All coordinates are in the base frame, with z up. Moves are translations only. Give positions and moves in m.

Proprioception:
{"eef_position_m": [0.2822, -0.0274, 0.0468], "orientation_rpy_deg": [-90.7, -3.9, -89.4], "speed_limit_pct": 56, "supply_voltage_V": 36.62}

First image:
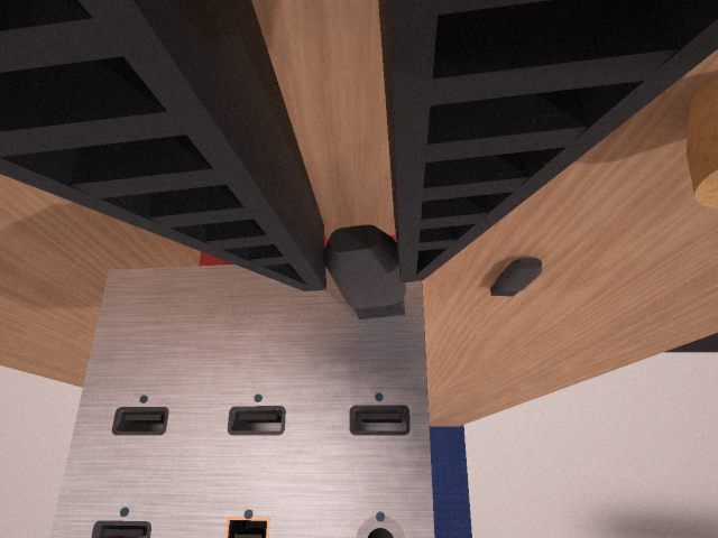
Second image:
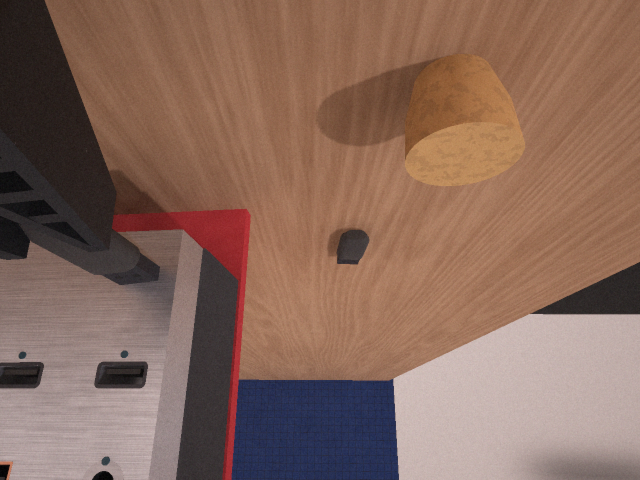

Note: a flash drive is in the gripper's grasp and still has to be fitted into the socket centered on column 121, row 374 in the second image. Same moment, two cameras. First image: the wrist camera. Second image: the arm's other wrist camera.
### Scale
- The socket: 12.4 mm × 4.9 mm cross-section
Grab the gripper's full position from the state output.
[0.2822, -0.0274, 0.0468]
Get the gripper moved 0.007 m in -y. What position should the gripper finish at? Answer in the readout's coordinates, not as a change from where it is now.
[0.2822, -0.0344, 0.0468]
